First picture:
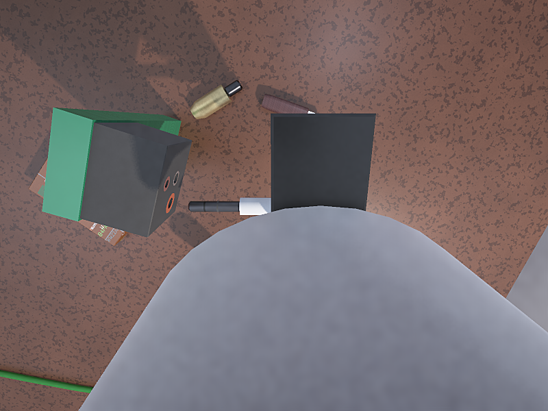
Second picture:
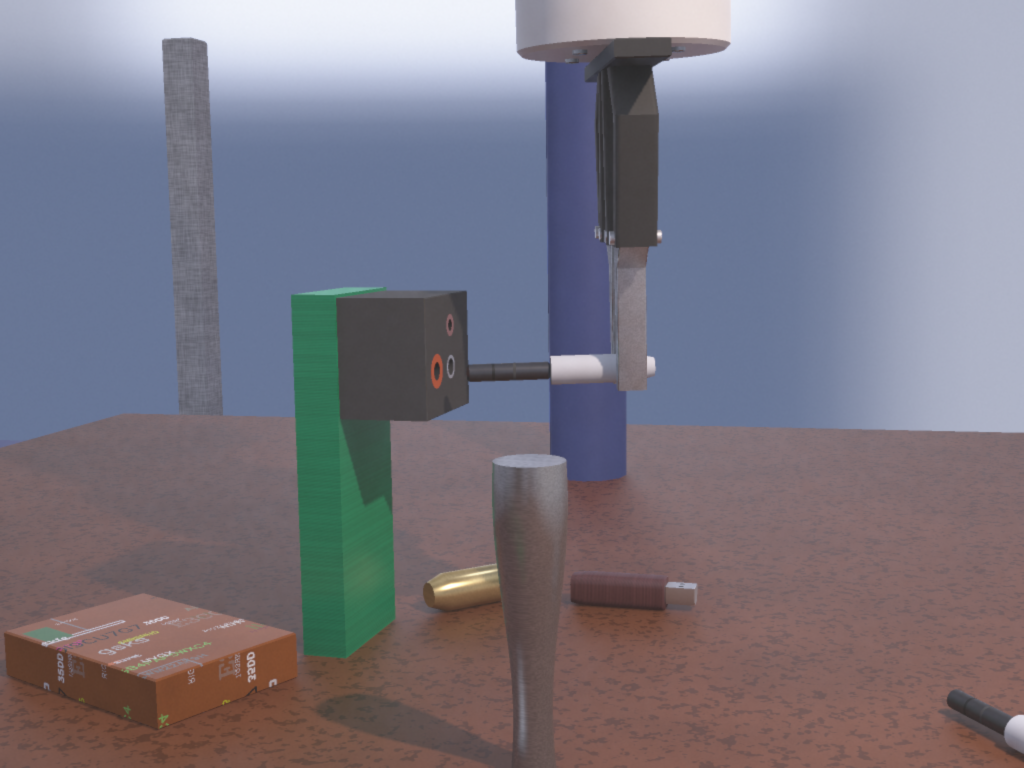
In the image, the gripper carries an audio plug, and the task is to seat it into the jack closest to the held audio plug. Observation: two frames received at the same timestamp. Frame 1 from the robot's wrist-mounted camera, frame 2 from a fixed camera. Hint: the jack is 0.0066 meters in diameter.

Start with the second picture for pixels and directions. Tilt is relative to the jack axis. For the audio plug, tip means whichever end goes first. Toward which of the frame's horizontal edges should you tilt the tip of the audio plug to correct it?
Toward the top edge

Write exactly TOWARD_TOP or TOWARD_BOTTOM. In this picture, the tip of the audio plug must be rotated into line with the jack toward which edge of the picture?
TOWARD_TOP

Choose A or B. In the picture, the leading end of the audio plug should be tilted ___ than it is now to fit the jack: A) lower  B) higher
B

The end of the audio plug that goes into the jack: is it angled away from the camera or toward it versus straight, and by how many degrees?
Toward the camera, 17.8°

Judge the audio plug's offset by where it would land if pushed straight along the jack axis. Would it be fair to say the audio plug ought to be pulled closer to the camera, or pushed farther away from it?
pulled
